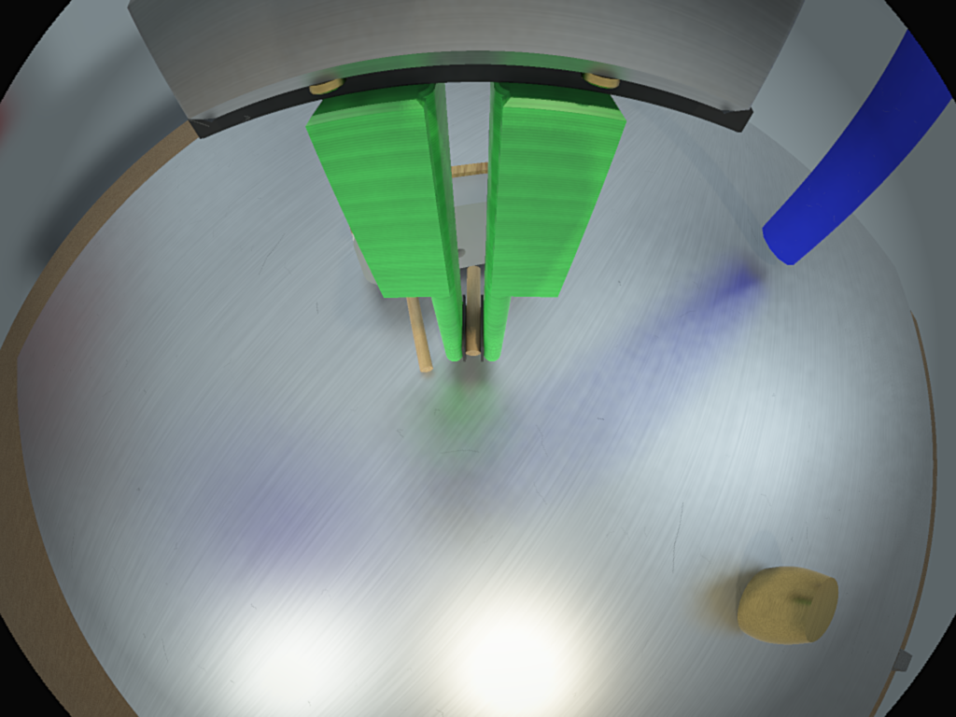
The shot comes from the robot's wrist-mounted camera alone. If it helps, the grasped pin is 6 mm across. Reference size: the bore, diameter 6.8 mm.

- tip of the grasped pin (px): (473,269)
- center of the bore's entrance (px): (459,253)
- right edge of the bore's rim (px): (465,251)
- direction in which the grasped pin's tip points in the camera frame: [0.00, -0.94, 0.33]
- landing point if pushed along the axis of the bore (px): (464,245)
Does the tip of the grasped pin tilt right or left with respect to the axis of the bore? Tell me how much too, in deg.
17° right
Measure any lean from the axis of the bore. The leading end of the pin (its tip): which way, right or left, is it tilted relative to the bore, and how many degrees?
Right, 17°
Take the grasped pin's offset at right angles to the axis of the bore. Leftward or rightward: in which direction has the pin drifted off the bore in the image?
Rightward
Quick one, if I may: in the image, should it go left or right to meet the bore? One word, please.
left
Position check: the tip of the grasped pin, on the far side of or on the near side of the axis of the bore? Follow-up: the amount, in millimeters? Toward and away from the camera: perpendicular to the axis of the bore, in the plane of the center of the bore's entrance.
3.9 mm to the near side
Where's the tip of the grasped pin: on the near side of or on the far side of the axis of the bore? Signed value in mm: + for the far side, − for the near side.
-3.9
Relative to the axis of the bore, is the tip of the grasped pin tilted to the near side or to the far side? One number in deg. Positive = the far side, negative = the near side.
-1
